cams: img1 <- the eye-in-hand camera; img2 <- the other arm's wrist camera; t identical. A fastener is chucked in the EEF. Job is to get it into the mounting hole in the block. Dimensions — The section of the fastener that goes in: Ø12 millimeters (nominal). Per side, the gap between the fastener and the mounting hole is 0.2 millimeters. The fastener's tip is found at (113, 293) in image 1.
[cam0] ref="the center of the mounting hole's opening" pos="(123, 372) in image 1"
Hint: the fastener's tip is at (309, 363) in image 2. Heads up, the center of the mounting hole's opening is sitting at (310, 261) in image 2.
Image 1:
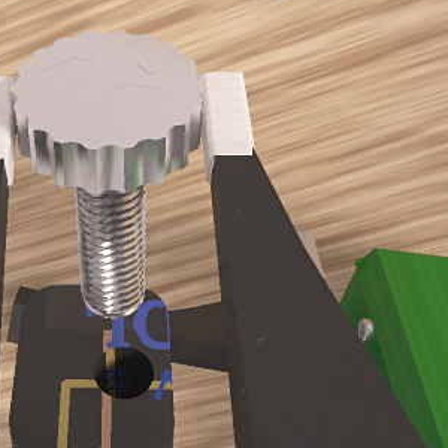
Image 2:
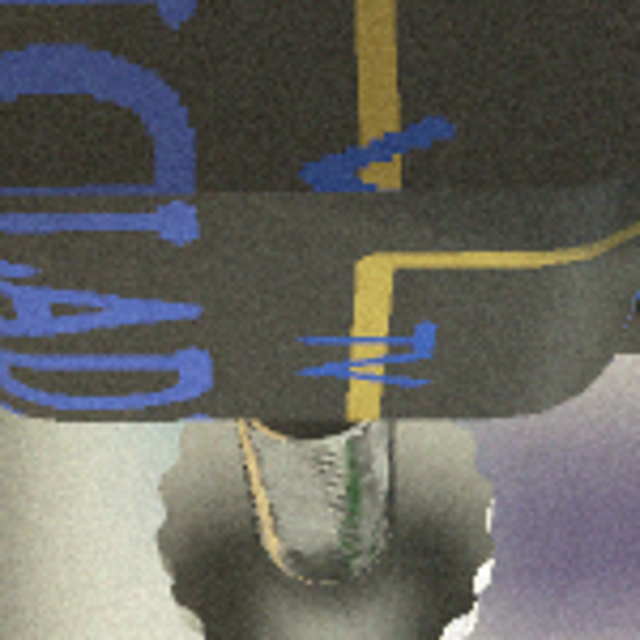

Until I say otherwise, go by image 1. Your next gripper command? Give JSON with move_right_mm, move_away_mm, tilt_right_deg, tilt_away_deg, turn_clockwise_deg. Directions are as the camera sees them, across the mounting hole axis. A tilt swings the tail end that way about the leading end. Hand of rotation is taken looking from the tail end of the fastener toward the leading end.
{"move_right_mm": 1.9, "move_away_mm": 0.1, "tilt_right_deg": 1, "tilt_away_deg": 2, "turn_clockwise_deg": 0}
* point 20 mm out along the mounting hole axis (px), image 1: (123, 308)
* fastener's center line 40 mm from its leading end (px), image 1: (108, 132)
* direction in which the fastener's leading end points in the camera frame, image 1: [0.06, 0.78, 0.62]
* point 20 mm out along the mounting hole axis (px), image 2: (308, 368)
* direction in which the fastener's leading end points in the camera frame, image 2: [-0.08, -0.48, -0.87]
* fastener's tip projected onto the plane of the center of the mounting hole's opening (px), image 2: (311, 231)
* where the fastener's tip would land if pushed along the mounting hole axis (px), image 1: (114, 372)

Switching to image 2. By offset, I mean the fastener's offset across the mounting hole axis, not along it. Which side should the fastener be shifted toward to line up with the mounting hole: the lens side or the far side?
the lens side

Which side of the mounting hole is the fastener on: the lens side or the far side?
the far side
